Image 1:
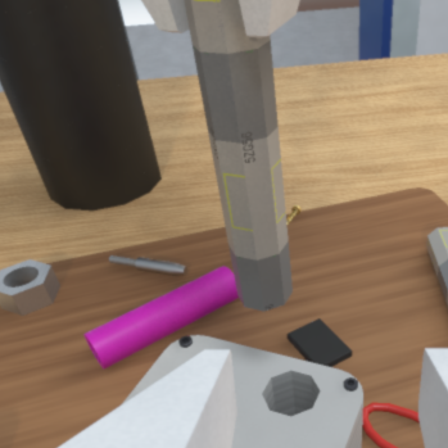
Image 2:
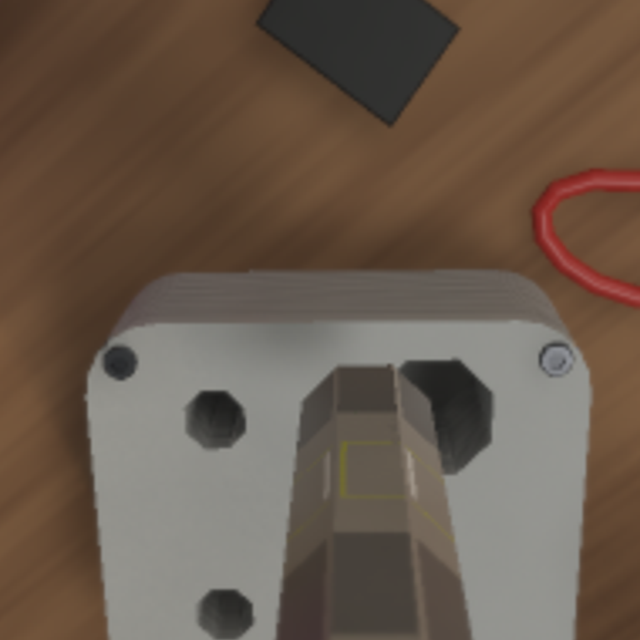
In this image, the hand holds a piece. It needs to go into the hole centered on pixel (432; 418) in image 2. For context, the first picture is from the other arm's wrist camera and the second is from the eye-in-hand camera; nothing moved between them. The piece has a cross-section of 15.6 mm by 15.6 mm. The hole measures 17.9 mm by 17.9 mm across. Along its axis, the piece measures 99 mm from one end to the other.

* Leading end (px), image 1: (265, 295)
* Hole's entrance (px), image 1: (291, 392)
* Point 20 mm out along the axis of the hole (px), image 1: (286, 350)
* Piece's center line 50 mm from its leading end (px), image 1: (244, 138)
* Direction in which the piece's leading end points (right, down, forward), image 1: [0.04, 0.74, 0.67]
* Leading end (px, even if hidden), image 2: (365, 423)
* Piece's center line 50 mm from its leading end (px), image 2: (371, 601)
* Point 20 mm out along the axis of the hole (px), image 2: (440, 465)
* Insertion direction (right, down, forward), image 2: [0.01, -0.42, 0.91]
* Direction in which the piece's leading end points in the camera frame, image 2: [0.01, -0.42, 0.91]
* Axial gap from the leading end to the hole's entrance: 31 mm
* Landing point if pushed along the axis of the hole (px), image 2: (363, 355)
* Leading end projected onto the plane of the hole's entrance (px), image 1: (274, 364)

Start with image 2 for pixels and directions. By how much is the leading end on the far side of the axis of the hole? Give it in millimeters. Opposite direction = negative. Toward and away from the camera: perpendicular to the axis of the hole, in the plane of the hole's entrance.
-11

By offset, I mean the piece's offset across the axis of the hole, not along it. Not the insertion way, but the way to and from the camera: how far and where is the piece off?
11 mm too close to the camera

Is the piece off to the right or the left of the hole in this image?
The left

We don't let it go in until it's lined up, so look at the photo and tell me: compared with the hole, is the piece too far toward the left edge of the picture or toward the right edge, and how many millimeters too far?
Toward the left edge, 9 mm
